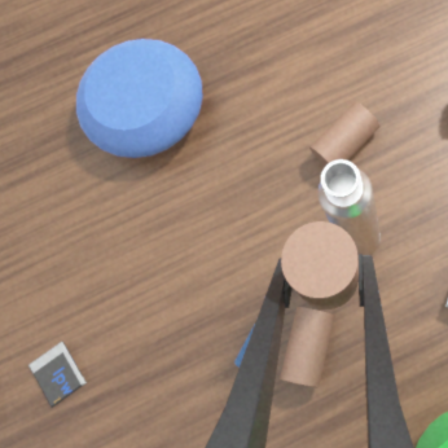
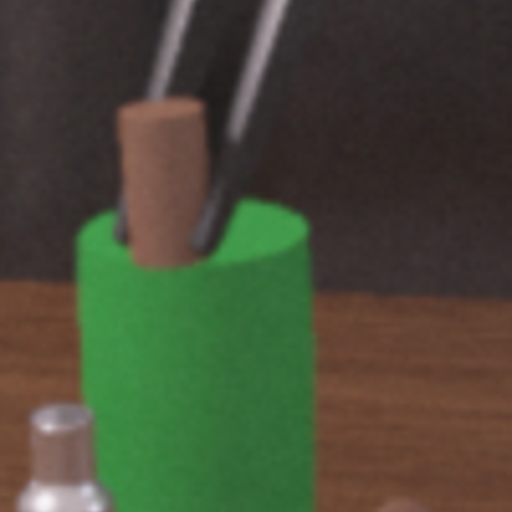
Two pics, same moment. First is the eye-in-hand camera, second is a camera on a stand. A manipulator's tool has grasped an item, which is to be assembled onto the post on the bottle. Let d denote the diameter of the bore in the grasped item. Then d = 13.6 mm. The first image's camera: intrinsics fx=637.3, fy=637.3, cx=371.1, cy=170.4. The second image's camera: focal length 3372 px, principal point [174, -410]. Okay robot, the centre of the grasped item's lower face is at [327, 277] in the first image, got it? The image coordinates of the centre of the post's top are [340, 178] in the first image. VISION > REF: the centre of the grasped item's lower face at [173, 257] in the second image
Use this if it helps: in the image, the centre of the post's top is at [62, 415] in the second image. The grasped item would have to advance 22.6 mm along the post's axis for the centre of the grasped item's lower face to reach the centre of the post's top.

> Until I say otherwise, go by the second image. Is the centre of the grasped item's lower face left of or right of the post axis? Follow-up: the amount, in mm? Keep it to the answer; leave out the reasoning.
23 mm right

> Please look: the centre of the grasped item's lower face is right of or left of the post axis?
right

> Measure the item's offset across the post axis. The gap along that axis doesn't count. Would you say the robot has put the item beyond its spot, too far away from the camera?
Yes

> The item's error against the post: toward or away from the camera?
Away

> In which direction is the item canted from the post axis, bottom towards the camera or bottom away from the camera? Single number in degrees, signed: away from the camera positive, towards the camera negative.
-2

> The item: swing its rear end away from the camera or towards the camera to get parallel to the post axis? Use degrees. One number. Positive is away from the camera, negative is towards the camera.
-2
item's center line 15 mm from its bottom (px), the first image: [323, 269]
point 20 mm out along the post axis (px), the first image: [333, 158]
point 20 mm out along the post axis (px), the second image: [58, 314]
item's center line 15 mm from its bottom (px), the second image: [167, 183]
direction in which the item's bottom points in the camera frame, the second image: [0.09, 0.99, 0.06]
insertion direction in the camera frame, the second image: [0.04, 0.99, 0.10]
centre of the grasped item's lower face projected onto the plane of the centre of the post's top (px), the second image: [178, 368]
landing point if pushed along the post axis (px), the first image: [335, 287]
